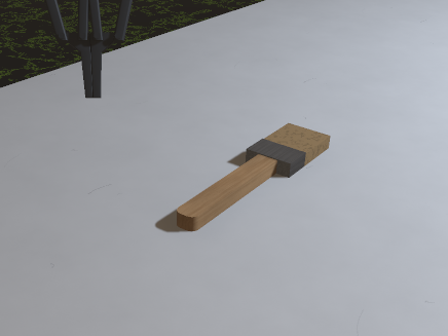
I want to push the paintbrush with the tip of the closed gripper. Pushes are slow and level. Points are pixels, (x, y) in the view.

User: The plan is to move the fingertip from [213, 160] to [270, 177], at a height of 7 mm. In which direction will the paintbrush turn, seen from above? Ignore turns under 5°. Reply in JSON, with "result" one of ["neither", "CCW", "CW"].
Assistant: {"result": "CCW"}
